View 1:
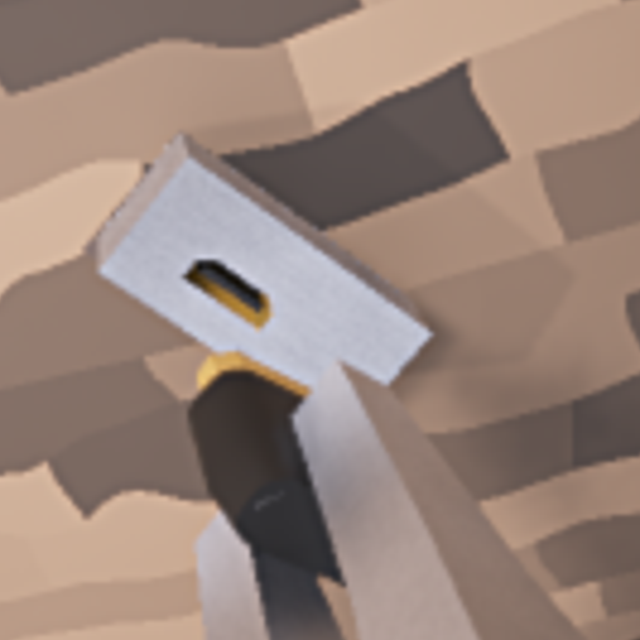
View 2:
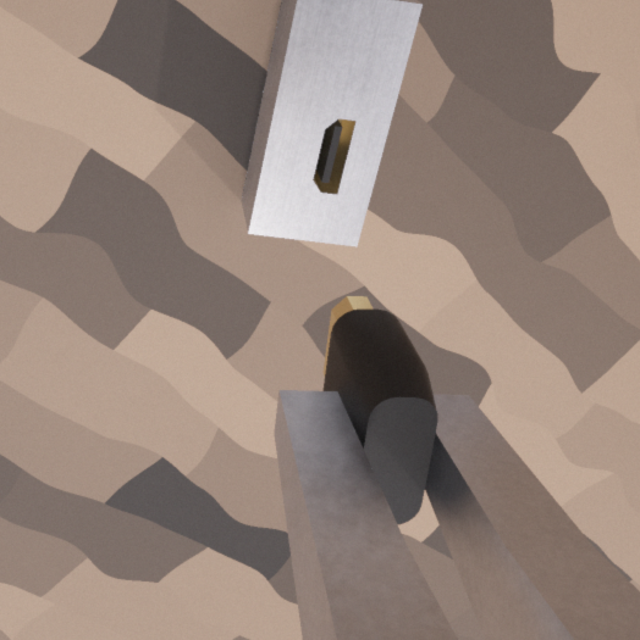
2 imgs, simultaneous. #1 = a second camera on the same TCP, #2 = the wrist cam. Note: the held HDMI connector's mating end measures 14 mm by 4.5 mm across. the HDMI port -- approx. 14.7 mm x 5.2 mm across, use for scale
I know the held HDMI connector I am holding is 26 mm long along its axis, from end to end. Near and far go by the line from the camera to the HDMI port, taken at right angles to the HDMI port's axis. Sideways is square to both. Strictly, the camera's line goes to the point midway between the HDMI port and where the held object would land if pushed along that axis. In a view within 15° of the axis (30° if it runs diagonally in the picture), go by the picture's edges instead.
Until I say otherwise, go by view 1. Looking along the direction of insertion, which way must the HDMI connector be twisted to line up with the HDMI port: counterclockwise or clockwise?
clockwise

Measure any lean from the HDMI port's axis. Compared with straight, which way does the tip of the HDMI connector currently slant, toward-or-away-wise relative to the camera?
Toward the camera

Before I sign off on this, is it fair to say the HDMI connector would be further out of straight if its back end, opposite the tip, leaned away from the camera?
Yes

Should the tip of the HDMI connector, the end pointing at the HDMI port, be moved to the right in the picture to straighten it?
Yes

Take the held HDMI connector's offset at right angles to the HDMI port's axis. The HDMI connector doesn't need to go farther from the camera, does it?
Yes, it does.

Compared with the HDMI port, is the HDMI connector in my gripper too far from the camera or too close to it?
It's too close to the camera.

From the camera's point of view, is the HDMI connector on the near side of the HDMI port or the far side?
The near side.
